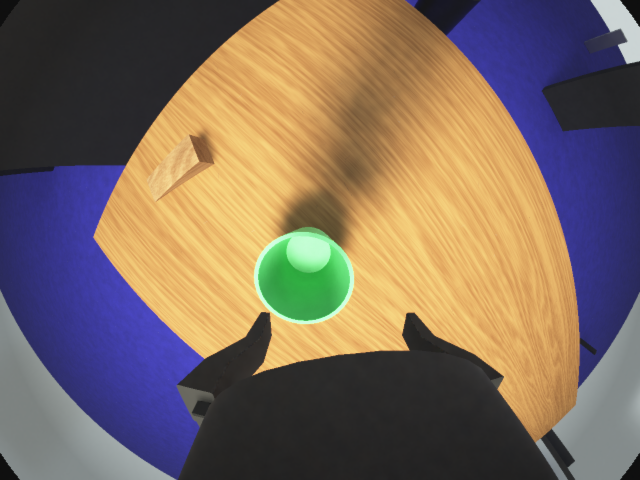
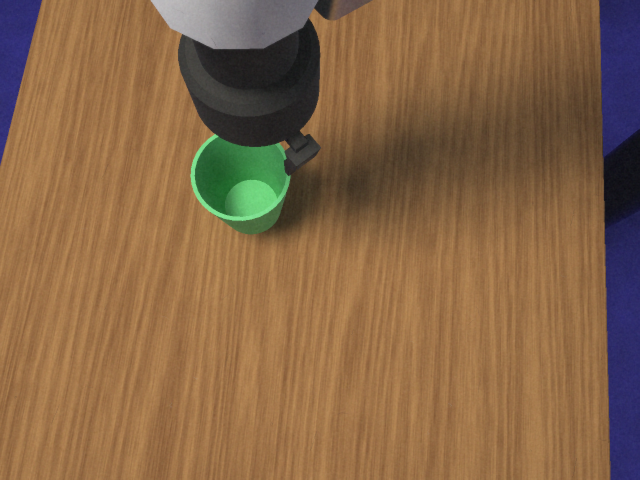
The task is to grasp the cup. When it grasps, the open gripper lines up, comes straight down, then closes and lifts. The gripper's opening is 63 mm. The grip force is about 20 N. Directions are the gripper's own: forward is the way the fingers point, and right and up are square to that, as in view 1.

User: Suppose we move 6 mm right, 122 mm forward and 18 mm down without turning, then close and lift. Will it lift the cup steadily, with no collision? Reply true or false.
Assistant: true
